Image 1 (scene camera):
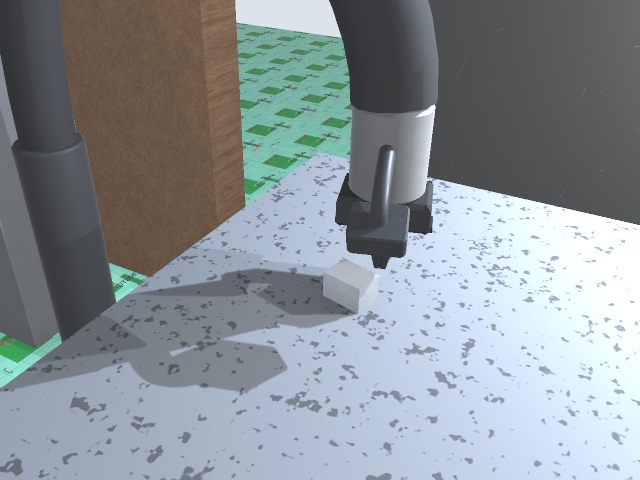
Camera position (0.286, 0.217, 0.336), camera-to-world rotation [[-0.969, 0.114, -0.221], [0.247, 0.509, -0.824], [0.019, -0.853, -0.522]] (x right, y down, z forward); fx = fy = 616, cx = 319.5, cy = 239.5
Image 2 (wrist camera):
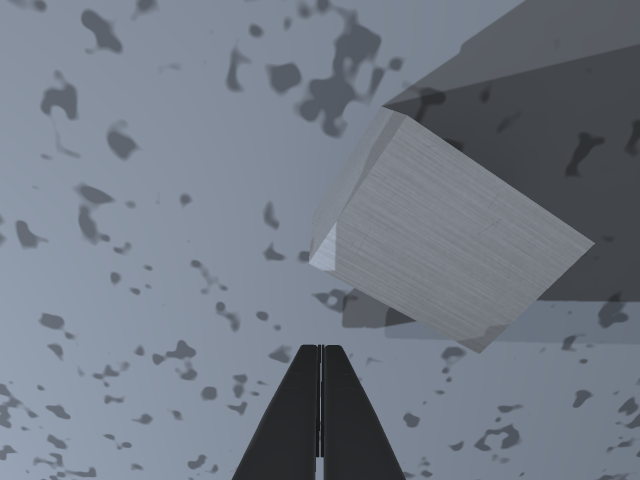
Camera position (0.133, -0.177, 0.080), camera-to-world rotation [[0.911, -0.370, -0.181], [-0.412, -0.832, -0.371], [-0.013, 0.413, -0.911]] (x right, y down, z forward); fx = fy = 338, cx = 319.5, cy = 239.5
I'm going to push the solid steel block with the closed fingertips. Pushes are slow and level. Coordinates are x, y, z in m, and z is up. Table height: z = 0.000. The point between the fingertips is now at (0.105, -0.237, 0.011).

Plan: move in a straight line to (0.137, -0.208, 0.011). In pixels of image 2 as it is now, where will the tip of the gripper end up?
(400, 221)

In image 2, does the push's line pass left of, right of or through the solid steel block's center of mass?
Left of it

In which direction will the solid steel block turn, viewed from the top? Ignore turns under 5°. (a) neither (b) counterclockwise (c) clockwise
c

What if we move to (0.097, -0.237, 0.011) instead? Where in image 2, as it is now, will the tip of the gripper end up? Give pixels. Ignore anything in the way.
(293, 368)

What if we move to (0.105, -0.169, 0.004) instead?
(189, 106)
